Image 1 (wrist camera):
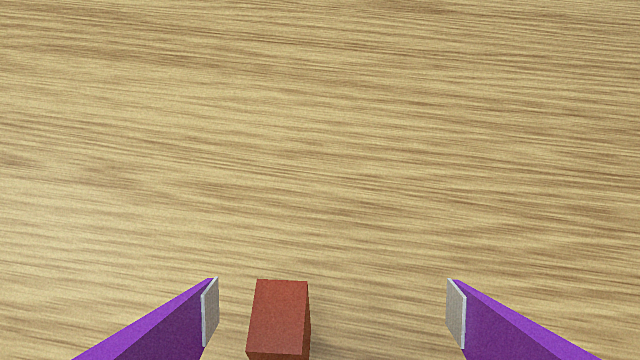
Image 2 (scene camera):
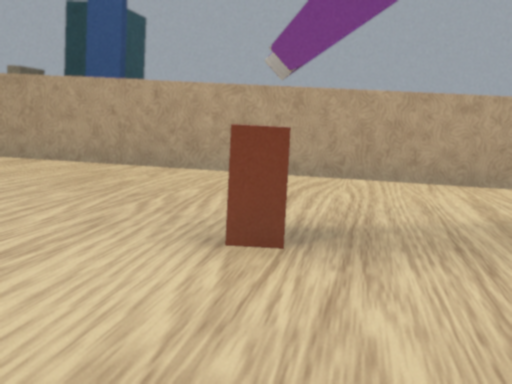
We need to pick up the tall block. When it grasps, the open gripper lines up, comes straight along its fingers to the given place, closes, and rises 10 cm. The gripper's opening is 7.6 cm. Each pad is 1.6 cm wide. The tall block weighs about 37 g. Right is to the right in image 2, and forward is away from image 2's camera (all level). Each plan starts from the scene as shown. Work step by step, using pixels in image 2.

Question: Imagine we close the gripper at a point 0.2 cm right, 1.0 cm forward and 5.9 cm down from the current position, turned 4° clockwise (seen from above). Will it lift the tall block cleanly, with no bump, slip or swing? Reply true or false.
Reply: Open fingertips: (271, 178) and (275, 168)
Their height above the table: 3.5 cm
Way in: a finger hits the tall block at (288, 144).
Answer: false

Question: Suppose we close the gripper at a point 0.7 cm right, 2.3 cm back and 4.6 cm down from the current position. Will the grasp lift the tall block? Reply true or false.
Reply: Open fingertips: (281, 150) and (290, 157)
Their height above the table: 4.8 cm
Way in: clear.
The fingers overlap it by 1.1 cm from their tips.
Width at the pads: 2.1 cm
Once gripped, the pads press on it head-on.
Weight: about 37 g
Center of mass: (258, 185)
The pads can hold that.
Answer: true

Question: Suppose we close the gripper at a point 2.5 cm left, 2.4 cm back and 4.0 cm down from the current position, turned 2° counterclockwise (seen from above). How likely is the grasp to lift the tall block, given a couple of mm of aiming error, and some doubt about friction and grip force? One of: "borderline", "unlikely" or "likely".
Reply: Open fingertips: (224, 135) and (224, 139)
Their height above the table: 5.5 cm
Way in: clear.
The fingers overlap it by 1.8 cm from their tips.
Width at the pads: 2.2 cm
Once gripped, the pads press on it head-on.
Weight: about 37 g
Center of mass: (258, 185)
The pads can hold that.
Answer: likely
